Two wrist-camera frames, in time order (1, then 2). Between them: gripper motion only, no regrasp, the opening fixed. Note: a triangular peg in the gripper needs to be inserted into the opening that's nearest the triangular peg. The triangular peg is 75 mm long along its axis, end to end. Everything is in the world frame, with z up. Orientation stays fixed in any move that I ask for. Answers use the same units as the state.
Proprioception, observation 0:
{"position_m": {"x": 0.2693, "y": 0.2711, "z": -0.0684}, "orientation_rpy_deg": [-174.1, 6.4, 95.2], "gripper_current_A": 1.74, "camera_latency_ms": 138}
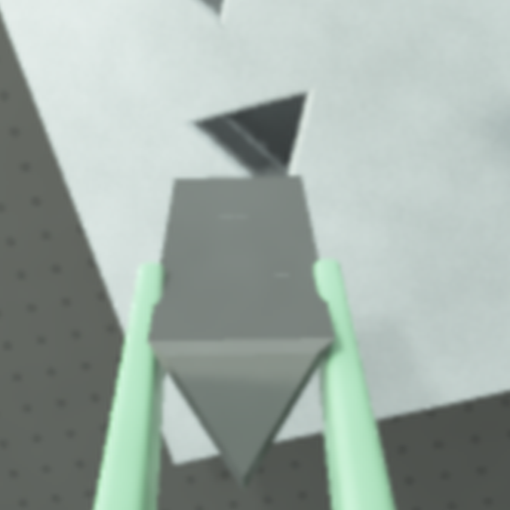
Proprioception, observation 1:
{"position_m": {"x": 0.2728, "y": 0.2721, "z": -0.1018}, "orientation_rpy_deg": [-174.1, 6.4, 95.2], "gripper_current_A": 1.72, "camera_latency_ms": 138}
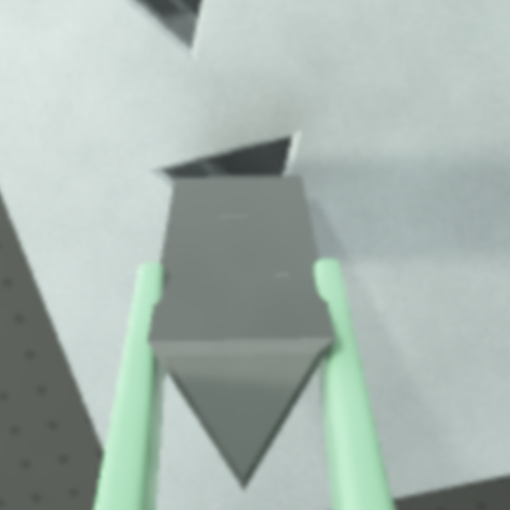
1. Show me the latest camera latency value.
138 ms
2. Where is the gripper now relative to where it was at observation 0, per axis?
{"x": 0.0035, "y": 0.0010, "z": -0.0334}
